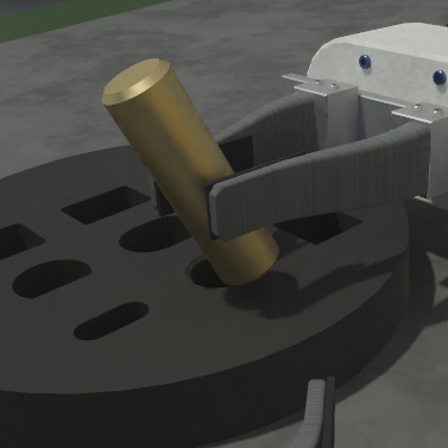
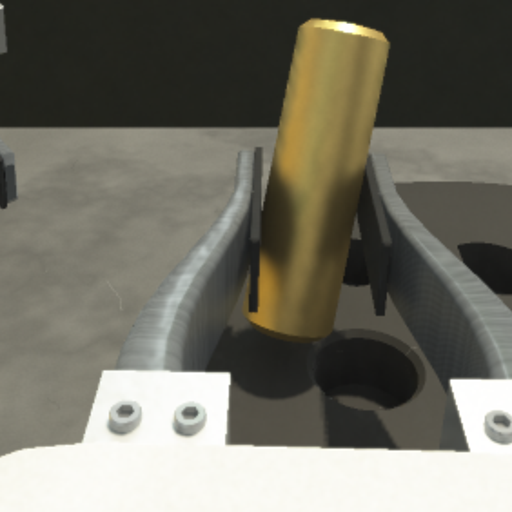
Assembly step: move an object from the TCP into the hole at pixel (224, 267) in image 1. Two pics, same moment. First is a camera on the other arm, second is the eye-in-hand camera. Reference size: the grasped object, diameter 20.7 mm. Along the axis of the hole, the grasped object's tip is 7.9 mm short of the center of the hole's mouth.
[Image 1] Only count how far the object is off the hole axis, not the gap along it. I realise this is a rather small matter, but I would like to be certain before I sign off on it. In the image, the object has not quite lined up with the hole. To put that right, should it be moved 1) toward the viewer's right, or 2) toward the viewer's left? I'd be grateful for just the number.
2

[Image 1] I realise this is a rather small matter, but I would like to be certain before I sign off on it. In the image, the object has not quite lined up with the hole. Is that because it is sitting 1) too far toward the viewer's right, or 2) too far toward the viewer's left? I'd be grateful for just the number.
1

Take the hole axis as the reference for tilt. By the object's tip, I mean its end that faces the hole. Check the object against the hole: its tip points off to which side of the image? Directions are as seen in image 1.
Right

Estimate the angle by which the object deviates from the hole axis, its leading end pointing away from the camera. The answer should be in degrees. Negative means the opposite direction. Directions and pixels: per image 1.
3

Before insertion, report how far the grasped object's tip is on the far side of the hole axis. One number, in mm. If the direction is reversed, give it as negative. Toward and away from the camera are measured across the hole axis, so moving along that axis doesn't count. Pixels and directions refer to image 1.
-16

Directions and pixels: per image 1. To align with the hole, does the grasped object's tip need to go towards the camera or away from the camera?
away
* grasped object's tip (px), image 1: (252, 266)
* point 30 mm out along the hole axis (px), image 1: (212, 185)
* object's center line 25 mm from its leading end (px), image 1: (213, 205)
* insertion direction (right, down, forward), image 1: [0.05, 0.84, 0.54]
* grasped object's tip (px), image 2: (285, 328)
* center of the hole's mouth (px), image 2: (365, 366)
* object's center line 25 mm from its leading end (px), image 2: (307, 218)
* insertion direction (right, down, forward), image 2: [-0.02, 0.95, 0.32]
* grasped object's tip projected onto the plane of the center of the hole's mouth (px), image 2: (284, 357)
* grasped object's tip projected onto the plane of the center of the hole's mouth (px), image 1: (254, 288)

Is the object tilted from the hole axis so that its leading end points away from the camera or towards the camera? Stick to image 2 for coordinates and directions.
towards

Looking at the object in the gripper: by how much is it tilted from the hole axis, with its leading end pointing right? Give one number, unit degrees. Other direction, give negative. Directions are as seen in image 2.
-8

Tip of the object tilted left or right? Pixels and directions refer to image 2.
Left
